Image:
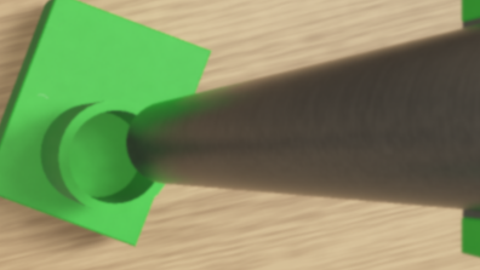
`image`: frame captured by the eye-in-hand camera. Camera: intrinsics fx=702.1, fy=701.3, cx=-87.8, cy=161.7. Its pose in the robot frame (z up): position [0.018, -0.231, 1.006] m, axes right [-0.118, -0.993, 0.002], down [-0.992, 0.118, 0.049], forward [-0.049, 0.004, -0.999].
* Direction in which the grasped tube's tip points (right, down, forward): [0.00, 0.00, 1.00]
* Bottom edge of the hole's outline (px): [110, 203]
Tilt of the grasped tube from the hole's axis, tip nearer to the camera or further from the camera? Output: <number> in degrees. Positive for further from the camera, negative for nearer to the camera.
0
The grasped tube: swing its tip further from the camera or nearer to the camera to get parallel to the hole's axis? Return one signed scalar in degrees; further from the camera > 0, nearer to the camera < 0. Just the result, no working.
0
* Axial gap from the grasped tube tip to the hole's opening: 16.5 mm
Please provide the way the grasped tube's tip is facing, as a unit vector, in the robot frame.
[-0.05, 0.00, -1.00]
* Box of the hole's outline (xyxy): [68, 110, 162, 203]
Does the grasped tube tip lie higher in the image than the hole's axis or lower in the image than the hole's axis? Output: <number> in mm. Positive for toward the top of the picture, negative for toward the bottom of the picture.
5.0
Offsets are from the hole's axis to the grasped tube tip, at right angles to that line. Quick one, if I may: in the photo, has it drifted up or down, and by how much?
Up, 5.0 mm
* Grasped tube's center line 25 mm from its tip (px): [210, 139]
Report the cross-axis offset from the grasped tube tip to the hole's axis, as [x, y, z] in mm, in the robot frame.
[-3.3, 8.5, 0.0]
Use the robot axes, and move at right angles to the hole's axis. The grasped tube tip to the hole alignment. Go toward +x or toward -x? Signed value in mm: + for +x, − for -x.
-3.3
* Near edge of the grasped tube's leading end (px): [126, 138]
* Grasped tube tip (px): [167, 142]
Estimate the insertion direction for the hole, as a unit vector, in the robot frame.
[0.00, 0.00, -1.00]
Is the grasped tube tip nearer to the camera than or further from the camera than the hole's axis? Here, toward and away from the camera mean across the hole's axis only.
Further
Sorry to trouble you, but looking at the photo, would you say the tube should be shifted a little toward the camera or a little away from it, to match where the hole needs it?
toward
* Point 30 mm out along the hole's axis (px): [153, 162]
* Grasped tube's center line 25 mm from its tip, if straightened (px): [210, 145]
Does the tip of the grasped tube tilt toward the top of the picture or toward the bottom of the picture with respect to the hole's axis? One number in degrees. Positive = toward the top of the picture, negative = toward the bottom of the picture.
-3
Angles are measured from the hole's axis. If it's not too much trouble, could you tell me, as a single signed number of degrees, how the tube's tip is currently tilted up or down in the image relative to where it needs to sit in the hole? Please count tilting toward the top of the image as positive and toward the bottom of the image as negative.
-3°
